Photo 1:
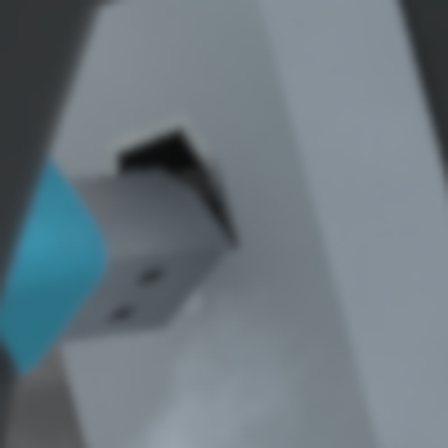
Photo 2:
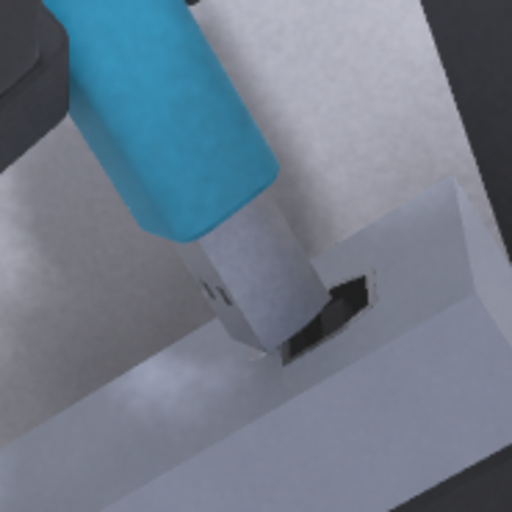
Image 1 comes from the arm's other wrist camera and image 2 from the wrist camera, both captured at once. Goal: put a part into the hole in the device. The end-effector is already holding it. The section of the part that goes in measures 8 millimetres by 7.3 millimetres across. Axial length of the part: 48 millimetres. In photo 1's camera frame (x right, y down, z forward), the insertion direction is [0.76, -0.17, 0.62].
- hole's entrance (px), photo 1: (164, 196)
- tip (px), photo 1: (170, 243)
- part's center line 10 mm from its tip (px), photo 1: (54, 256)
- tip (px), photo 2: (284, 322)
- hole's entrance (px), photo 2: (328, 313)
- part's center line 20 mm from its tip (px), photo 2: (161, 118)
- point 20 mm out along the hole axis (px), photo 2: (195, 119)
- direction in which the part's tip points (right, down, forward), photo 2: [0.52, 0.71, 0.48]
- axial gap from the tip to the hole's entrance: 2 mm
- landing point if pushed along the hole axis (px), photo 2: (296, 338)
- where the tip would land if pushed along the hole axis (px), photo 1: (189, 240)
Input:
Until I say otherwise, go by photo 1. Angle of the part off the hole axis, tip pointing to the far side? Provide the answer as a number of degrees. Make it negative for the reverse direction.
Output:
-2
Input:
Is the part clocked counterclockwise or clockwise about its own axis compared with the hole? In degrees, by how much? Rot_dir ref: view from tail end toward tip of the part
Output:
27 degrees counterclockwise
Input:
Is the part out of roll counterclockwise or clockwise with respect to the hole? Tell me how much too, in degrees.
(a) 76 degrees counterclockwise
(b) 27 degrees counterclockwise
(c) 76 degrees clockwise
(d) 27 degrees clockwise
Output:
b
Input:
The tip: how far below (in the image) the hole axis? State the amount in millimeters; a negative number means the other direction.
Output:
3
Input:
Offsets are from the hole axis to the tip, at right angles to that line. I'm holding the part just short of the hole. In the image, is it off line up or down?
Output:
down
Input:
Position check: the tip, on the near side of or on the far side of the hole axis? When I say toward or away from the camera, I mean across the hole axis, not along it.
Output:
near side
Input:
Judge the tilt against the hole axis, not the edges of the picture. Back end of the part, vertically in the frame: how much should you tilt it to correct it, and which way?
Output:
3°, down
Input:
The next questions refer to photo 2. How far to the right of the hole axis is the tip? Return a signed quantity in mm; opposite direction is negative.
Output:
-3
